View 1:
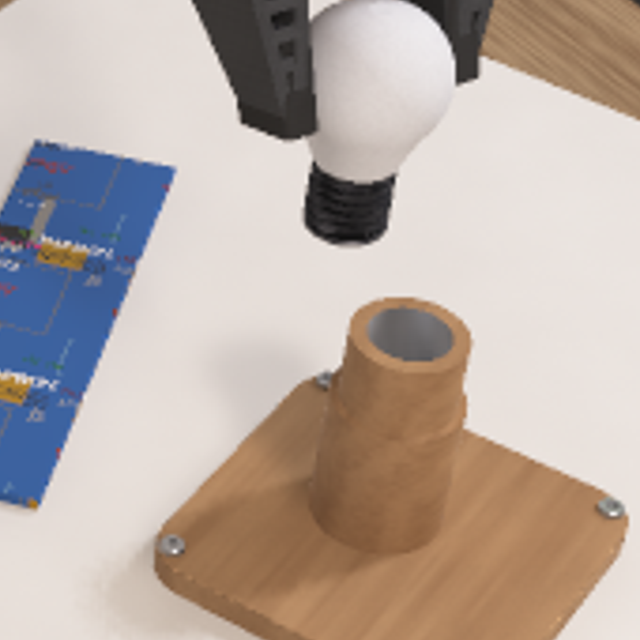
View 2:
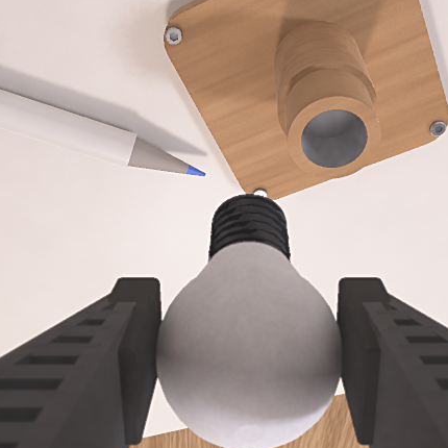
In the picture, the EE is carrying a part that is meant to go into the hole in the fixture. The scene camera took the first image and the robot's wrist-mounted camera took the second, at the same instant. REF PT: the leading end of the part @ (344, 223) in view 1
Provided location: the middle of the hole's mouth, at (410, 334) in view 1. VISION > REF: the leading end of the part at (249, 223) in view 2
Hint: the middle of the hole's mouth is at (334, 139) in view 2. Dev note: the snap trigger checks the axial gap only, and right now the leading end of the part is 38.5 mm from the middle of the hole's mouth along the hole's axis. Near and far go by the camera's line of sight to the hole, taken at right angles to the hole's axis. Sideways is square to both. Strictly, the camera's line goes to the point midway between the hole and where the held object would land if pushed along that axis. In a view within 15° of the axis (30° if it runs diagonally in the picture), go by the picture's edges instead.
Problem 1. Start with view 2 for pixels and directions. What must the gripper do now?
Move the part 23 mm to the right and 4 mm further from the camera. Then slide it straight in.
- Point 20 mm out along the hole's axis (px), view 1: (424, 262)
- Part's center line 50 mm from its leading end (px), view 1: (379, 18)
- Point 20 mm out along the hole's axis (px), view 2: (343, 179)
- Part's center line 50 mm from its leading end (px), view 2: (249, 421)
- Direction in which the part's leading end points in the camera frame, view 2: [0.00, -0.61, 0.79]
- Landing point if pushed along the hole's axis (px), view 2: (249, 137)
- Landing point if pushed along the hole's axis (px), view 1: (319, 365)
